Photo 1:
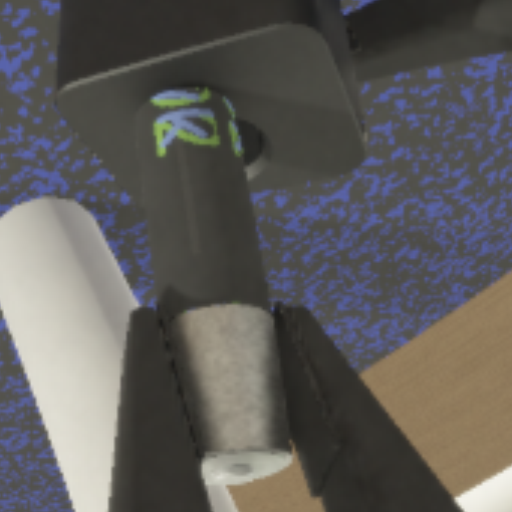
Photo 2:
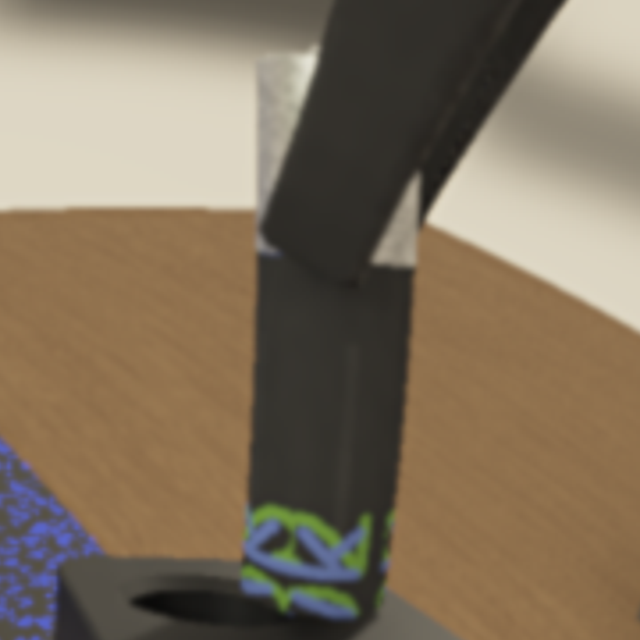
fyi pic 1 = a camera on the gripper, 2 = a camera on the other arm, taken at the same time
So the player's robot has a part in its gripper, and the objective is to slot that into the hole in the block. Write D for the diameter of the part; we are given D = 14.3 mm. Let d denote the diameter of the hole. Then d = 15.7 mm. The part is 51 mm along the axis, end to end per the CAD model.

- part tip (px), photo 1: (183, 118)
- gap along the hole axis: 0.9 mm
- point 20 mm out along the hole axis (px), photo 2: (226, 387)
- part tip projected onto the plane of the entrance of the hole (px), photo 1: (183, 113)
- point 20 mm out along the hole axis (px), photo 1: (216, 271)

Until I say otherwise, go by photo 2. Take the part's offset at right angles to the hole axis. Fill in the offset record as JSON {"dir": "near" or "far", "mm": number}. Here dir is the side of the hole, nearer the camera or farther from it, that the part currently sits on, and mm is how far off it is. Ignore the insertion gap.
{"dir": "far", "mm": 4.0}

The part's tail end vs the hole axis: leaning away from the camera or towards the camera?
towards
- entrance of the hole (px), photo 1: (212, 153)
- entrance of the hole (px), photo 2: (210, 598)
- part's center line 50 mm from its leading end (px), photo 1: (232, 469)
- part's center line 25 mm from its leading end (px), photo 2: (332, 336)
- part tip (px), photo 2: (312, 592)
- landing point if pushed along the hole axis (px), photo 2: (311, 600)
